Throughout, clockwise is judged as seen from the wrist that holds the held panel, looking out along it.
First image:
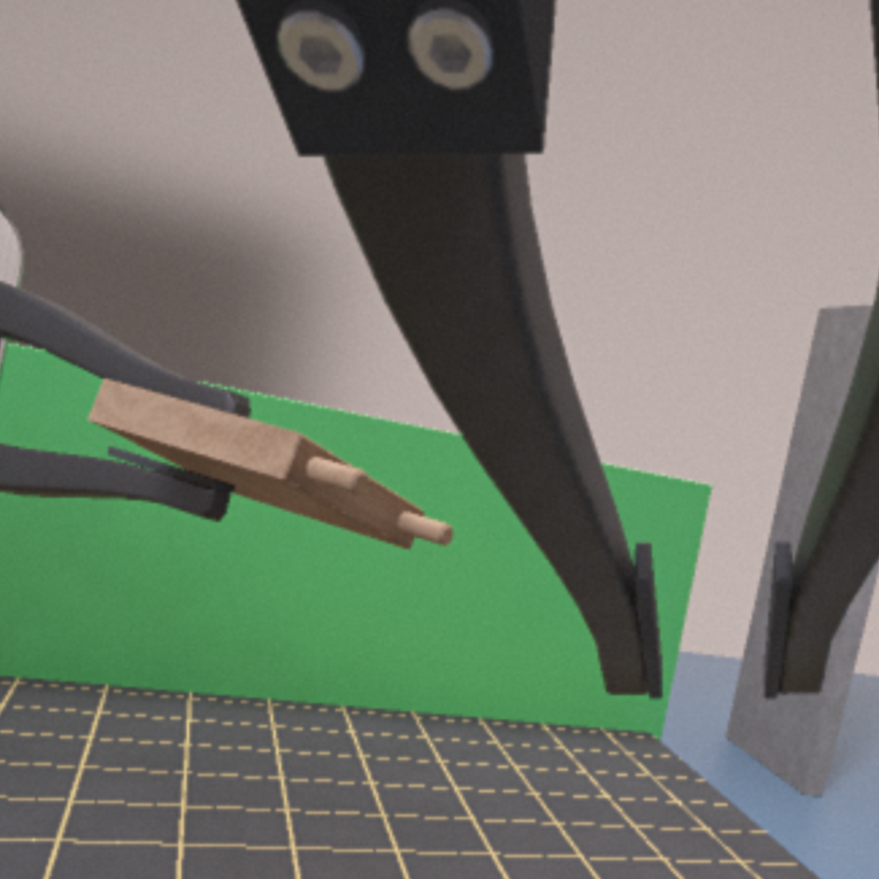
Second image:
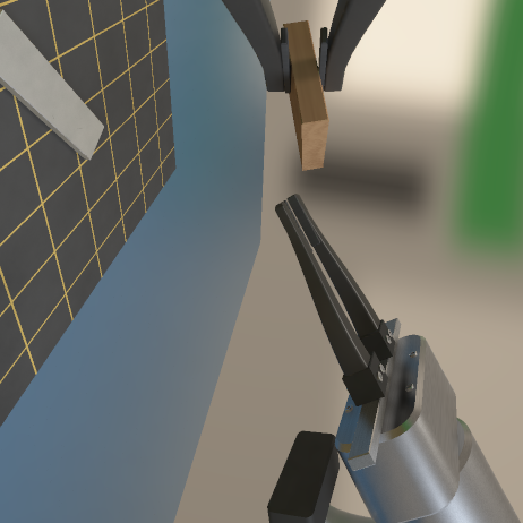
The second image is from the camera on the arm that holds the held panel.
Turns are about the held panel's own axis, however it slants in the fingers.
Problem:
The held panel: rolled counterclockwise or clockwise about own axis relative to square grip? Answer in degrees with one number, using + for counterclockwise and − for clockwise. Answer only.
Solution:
10
